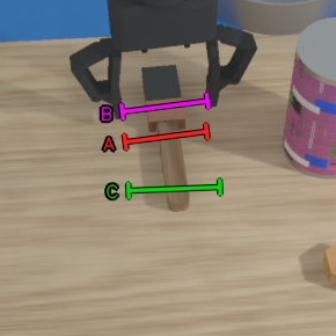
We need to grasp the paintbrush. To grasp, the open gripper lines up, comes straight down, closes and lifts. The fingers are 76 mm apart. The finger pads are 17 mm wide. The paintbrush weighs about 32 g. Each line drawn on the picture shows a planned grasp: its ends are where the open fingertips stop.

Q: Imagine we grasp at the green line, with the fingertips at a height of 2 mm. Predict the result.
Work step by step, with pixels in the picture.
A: Open fingertips: (128, 190) and (219, 187)
Way in: clear.
The fingers overlap it by 10 mm from their tips.
Width at the pads: 18 mm
Once gripped, the pads press on it head-on.
Weight: about 32 g
Center of mass: (167, 126), 68 mm horizontally from the middle of where it's gripped
The pads can hold that.
Answer: It's held firmly, and lifts cleanly.
